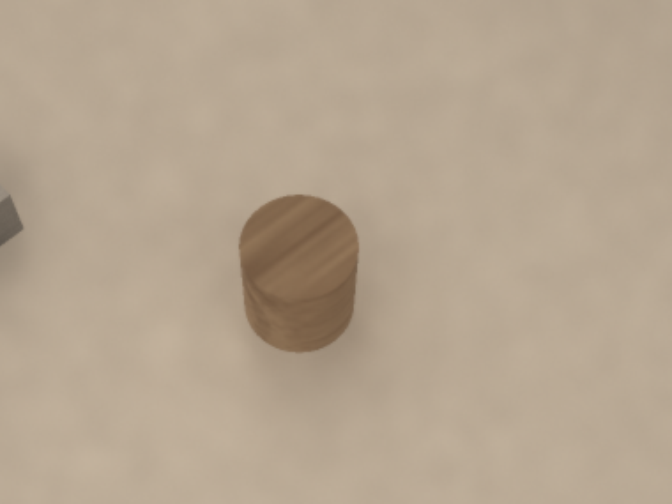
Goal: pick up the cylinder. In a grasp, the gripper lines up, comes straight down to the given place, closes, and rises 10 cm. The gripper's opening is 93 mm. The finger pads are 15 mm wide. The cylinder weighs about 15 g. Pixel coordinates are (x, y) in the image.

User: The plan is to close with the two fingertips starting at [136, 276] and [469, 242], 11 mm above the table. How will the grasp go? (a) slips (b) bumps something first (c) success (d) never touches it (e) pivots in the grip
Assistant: c
